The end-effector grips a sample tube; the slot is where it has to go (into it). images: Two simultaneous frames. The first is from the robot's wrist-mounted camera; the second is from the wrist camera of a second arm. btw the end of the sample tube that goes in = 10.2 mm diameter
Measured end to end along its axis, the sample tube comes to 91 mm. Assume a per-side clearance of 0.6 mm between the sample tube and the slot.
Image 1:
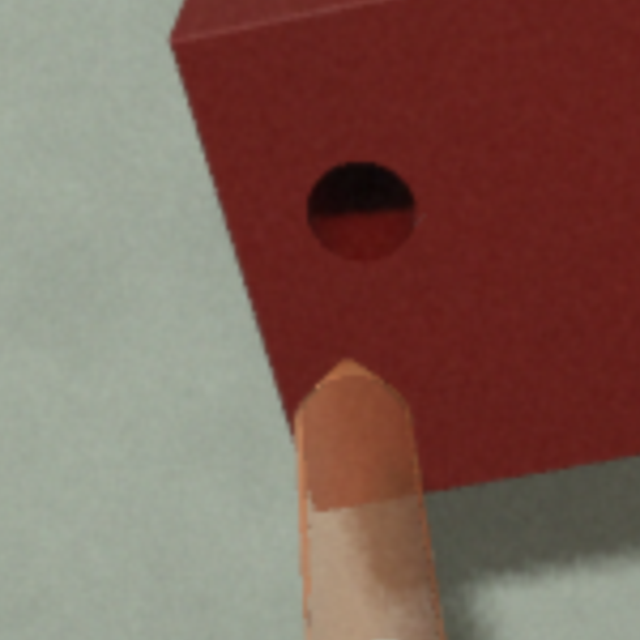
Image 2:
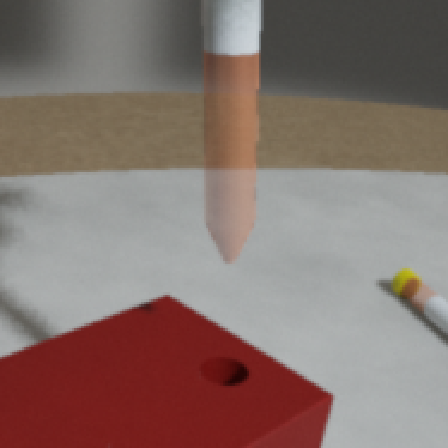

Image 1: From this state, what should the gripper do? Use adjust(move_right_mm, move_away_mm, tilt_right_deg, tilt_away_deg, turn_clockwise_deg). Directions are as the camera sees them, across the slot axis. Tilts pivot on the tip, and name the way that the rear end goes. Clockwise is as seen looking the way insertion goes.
adjust(-0.3, -3.4, -6, 1, 0)
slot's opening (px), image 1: [361, 212]
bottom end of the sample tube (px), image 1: [347, 372]
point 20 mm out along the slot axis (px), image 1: [351, 304]
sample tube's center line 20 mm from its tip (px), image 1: [360, 496]
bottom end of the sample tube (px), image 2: [229, 260]
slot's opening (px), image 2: [224, 371]
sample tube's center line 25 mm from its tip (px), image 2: [230, 149]
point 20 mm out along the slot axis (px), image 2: [234, 294]
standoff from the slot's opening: 26.7 mm
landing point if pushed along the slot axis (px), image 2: [216, 363]
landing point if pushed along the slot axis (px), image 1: [361, 241]
